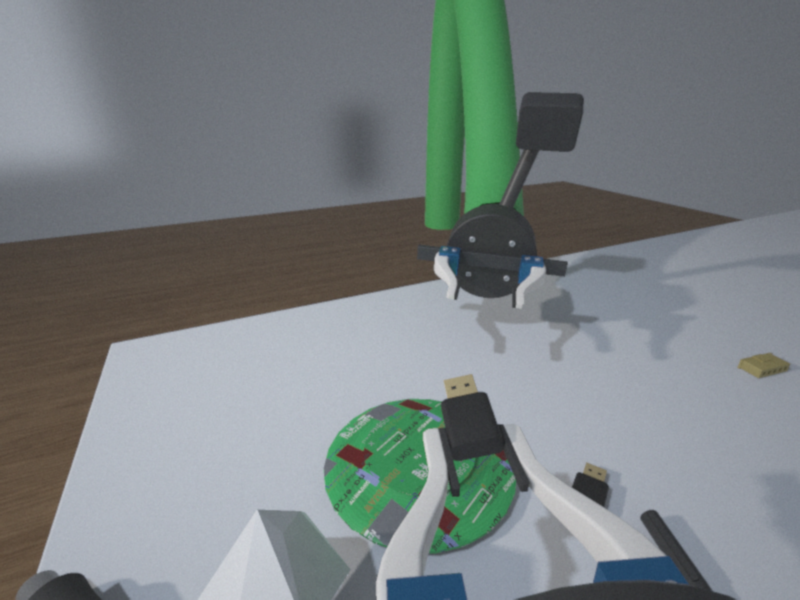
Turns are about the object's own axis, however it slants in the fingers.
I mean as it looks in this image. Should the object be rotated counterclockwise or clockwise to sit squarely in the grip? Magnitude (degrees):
clockwise, 12 degrees
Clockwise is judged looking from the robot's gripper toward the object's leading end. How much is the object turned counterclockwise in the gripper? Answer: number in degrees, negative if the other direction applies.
12
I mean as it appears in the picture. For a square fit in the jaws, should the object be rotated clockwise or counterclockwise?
clockwise
